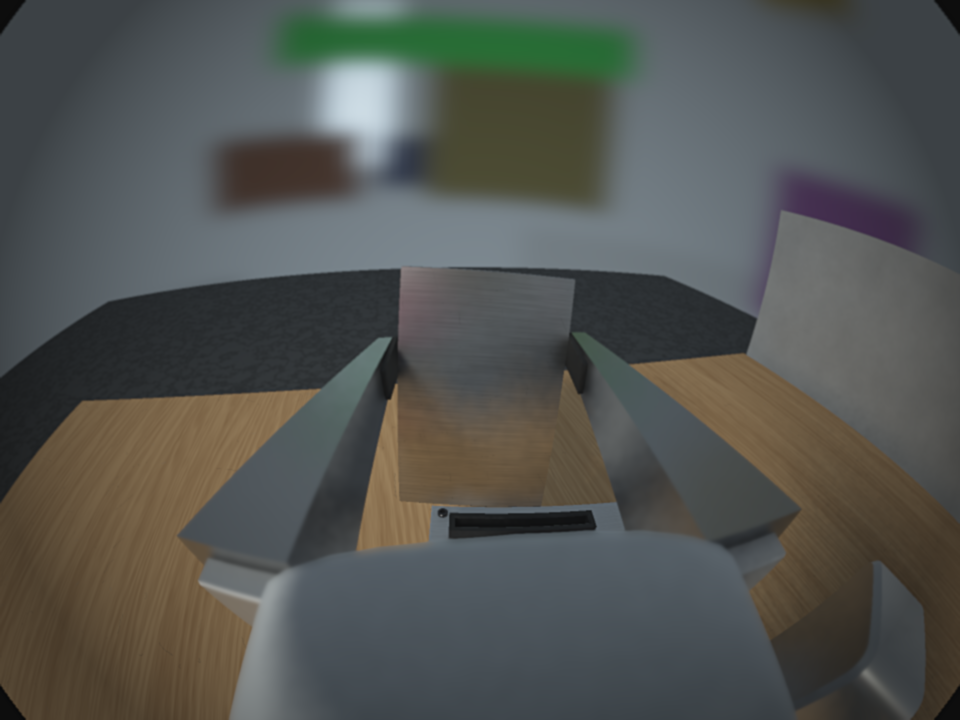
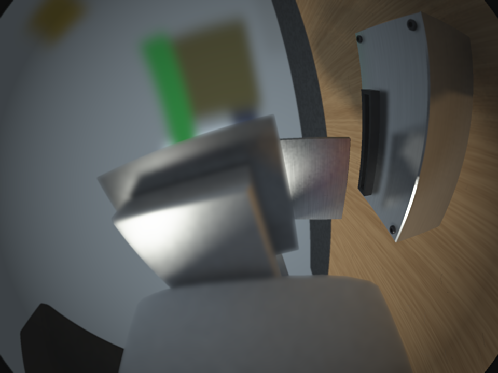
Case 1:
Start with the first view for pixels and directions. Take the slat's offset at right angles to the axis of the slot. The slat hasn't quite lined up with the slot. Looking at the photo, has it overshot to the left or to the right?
It has overshot to the left.
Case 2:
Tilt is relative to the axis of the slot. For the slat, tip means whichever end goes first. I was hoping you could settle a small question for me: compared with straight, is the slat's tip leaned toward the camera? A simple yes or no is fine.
Yes
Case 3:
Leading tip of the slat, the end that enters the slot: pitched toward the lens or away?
Toward the lens
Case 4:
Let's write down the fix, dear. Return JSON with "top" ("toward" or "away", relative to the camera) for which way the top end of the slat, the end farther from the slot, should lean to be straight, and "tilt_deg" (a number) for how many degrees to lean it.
{"top": "toward", "tilt_deg": 12}
